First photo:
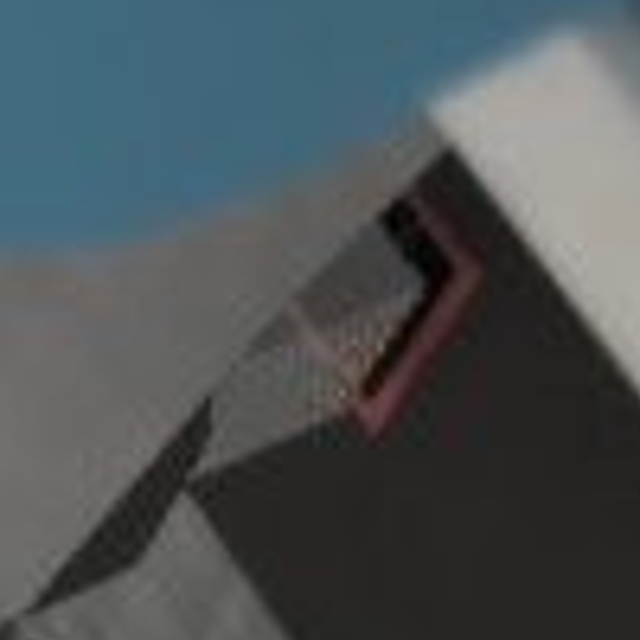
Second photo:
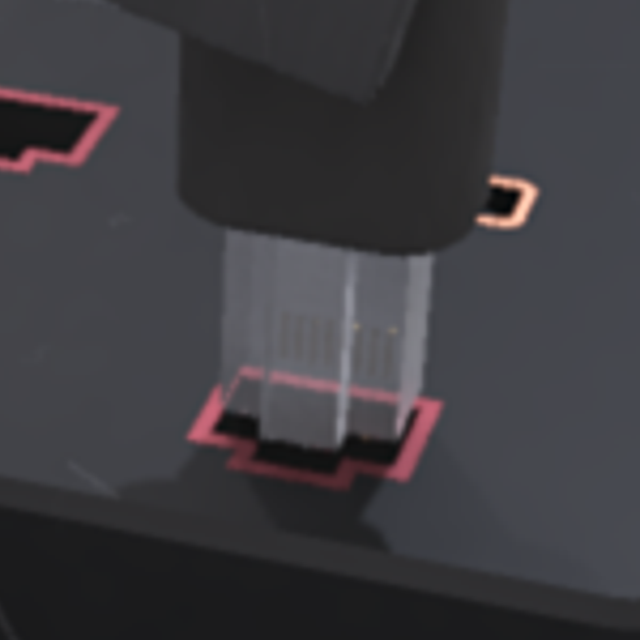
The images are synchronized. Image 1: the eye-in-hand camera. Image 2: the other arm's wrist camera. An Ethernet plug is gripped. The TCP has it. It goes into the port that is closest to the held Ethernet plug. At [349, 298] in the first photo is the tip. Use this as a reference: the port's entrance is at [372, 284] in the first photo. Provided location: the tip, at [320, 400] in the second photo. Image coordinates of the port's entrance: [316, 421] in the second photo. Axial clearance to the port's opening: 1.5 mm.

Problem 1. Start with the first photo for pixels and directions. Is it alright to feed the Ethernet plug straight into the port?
Yes. It's lined up and straight, so guide it straight in.
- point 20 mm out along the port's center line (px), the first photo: [51, 419]
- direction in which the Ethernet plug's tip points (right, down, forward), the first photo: [0.83, -0.37, 0.41]
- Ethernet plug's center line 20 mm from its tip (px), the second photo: [337, 122]
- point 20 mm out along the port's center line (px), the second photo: [331, 145]
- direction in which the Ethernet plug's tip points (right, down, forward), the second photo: [0.00, 0.79, 0.61]
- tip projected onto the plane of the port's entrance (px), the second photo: [319, 420]
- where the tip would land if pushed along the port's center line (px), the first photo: [373, 288]
